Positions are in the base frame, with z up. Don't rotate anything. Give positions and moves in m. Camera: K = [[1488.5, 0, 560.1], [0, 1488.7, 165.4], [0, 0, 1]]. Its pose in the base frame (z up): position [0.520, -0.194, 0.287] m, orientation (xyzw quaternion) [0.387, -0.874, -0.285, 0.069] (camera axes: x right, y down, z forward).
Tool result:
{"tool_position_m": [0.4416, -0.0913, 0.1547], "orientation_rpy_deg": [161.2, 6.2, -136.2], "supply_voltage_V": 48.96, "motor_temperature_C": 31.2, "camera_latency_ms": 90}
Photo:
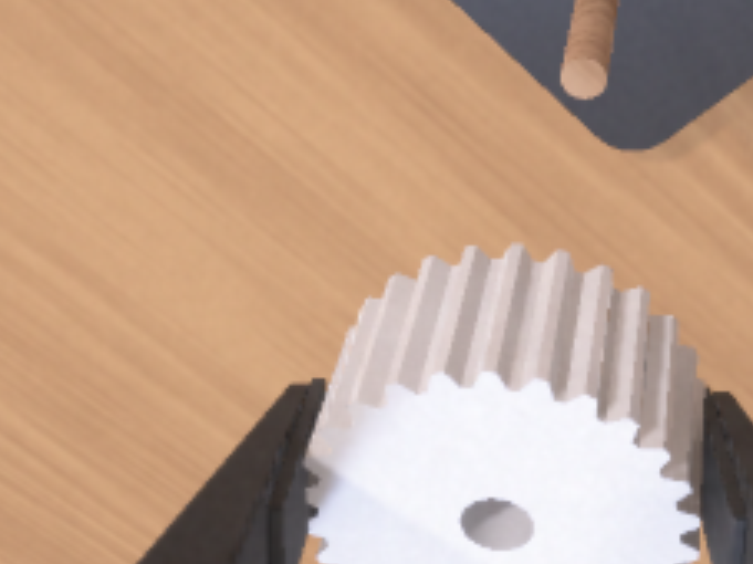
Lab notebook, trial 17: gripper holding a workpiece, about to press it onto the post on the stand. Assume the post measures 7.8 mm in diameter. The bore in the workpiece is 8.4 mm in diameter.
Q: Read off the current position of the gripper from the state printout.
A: [0.4416, -0.0913, 0.1547]
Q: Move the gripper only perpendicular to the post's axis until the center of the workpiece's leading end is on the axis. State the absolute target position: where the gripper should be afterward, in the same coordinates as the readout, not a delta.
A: [0.4404, -0.0913, 0.1547]
